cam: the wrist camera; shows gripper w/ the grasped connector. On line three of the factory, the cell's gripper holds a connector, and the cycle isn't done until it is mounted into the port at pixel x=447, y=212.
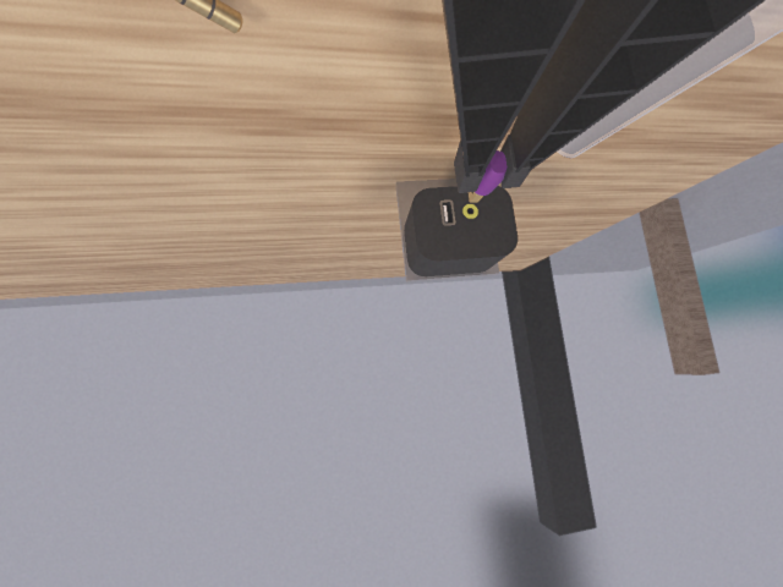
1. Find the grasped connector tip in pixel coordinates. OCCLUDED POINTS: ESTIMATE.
[471, 191]
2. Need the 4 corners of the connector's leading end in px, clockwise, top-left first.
[466, 180], [474, 180], [477, 202], [469, 202]
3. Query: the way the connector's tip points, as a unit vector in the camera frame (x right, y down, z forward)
[-0.16, 0.16, 0.97]
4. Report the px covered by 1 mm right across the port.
1.8
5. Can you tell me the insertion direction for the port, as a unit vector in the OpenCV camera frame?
[-0.09, 0.18, 0.98]
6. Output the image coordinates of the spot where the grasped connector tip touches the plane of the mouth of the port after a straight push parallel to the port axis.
[462, 205]
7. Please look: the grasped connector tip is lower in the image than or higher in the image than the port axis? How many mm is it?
Higher, 5 mm
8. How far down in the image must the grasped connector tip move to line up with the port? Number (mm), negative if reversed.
5
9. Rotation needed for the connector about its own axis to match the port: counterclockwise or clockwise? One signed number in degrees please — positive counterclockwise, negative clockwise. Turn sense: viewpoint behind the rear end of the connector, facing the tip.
0
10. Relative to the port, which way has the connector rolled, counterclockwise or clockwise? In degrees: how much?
0°
